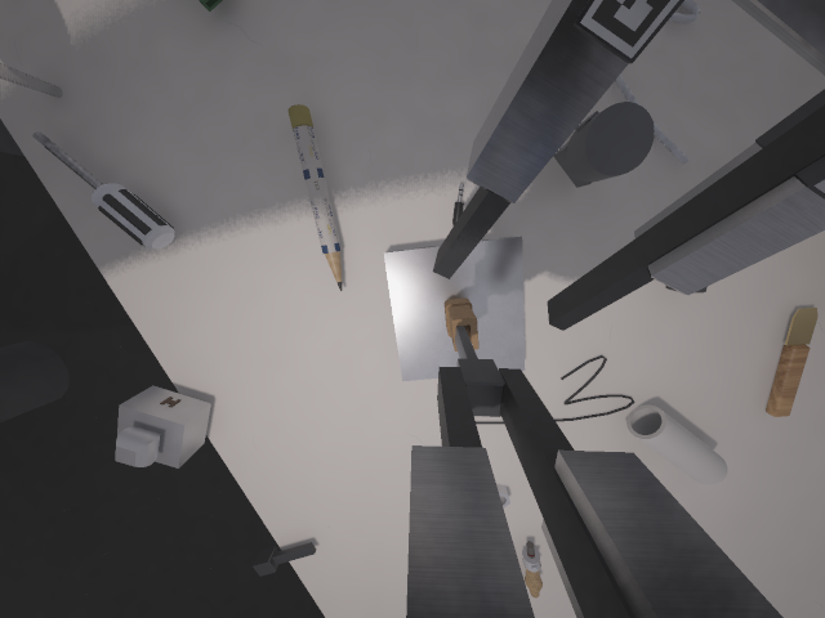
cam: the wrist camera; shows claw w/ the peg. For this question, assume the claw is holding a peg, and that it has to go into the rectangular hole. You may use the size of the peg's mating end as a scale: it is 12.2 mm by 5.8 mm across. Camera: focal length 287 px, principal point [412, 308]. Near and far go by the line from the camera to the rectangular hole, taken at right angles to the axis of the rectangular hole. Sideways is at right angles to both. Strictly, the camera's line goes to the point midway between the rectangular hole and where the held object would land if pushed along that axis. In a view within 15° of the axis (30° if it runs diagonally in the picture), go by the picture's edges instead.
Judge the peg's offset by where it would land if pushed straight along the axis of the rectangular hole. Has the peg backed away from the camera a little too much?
No

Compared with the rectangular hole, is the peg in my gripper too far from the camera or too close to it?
It's too close to the camera.

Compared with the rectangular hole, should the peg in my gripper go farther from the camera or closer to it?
It should go farther from the camera.

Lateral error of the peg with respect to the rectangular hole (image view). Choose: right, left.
Left

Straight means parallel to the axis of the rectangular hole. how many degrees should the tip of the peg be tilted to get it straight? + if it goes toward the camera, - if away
-2.4°

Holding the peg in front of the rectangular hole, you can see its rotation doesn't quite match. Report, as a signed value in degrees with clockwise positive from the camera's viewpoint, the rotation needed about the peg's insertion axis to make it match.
-8.2 degrees

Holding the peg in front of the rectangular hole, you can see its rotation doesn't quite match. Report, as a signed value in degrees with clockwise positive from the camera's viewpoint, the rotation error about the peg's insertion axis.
+8.2 degrees
